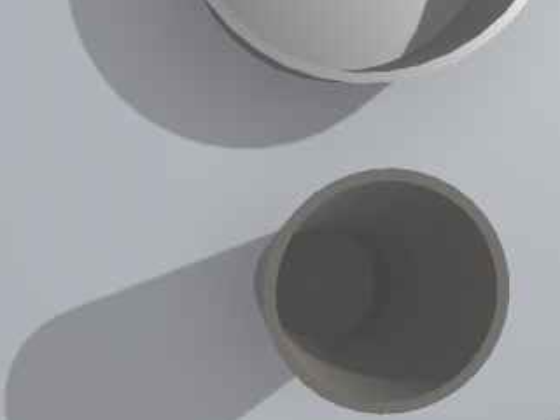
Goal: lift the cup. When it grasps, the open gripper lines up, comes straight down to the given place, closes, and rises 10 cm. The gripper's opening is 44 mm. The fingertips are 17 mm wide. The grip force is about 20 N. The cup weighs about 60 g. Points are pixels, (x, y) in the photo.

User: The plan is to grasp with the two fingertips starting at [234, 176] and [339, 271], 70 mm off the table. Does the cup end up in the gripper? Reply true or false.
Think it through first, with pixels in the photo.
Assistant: Way in: clear.
The fingers overlap it by 24 mm from their tips.
Width at the pads: 7 mm
Once gripped, the pads press on it about 10° from head-on.
Weight: about 60 g
Center of mass: [345, 287], 32 mm horizontally from the middle of where it's gripped
The pads can hold that.
Answer: true
